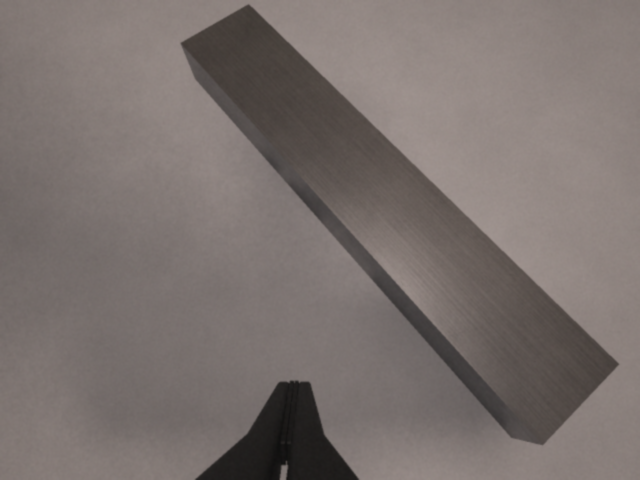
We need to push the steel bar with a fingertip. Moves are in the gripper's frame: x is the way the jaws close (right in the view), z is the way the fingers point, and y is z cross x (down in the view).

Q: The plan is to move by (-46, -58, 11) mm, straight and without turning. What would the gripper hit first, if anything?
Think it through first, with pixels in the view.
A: Path of the gripper's tip: (294, 389) to (160, 215)
Height above the table: 16 mm to 35 mm
Nothing is in the way.
Answer: Nothing

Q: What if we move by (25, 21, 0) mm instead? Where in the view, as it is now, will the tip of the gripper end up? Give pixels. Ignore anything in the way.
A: (368, 446)
